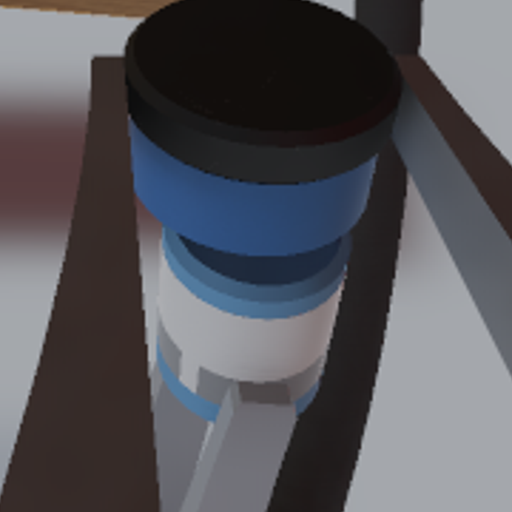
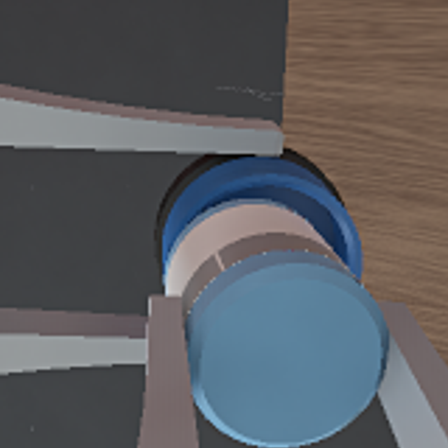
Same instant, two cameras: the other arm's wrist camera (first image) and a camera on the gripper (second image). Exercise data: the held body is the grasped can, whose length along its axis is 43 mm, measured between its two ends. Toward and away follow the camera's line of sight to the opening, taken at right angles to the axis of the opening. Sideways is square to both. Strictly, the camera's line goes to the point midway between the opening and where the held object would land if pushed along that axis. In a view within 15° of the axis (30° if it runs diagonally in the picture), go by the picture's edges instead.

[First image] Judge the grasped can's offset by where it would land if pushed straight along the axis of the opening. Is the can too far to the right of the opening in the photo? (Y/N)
Y

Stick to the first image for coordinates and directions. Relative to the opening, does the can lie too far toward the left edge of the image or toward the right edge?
It lies too far toward the right edge.

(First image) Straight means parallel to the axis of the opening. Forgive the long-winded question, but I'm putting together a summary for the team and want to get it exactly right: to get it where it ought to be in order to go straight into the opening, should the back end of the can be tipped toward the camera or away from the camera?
Toward

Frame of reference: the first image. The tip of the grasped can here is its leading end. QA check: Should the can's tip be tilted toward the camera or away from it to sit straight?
The tip should be tilted 3° away from the camera.

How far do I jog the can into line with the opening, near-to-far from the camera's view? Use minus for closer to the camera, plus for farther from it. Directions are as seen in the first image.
+5.0 mm

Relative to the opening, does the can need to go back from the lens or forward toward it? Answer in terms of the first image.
Back from the lens, 5.0 mm.

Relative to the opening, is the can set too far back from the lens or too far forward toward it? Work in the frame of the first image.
Too far forward toward the lens, 5.0 mm.
